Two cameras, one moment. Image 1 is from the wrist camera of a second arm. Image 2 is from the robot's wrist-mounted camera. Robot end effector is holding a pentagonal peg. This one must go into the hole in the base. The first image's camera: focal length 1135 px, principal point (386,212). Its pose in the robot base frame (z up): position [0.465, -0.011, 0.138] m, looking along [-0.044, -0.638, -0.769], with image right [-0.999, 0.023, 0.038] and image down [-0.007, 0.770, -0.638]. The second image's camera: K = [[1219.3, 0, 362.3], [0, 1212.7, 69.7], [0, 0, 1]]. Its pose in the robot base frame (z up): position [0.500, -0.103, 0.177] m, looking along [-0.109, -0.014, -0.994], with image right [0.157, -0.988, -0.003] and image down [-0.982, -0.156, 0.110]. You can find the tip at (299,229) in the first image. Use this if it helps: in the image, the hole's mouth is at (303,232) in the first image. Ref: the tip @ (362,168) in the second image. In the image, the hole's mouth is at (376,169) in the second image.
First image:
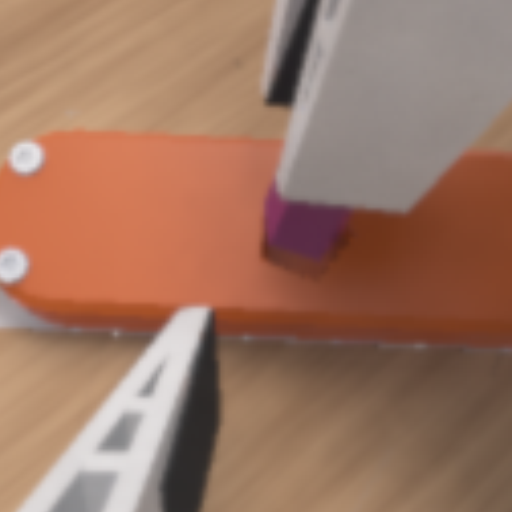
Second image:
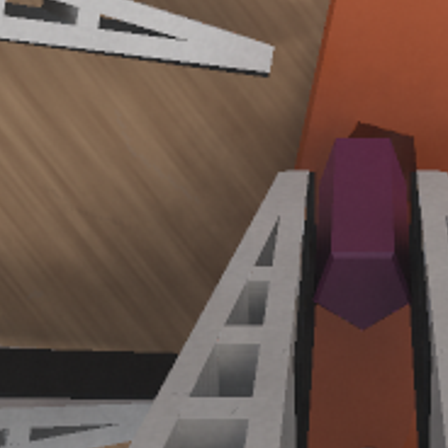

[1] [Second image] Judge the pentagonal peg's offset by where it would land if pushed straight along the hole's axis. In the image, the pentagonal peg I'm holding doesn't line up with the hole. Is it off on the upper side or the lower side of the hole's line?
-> upper

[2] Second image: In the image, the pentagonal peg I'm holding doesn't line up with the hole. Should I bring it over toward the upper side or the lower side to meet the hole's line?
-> lower

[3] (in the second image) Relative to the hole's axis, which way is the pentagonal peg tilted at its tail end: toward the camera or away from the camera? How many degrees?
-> 14° toward

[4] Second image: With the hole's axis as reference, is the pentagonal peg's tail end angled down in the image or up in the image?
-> Down

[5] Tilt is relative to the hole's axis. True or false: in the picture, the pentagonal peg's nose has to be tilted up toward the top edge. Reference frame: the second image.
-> False

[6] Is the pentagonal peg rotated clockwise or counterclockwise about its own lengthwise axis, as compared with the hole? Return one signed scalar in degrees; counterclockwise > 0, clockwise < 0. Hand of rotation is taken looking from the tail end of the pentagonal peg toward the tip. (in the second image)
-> 8

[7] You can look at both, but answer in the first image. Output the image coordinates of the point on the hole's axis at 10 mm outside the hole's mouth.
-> (300,210)

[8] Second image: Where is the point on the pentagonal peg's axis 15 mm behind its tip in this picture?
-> (362,229)

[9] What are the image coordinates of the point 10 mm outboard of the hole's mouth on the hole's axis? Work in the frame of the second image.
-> (348,177)

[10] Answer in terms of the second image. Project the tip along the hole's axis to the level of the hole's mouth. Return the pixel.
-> (372,165)

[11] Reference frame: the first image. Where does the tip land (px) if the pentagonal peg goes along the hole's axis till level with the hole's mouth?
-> (300,236)

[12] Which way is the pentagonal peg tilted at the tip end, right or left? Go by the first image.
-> Left

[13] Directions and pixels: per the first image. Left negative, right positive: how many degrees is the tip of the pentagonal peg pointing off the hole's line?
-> -24°
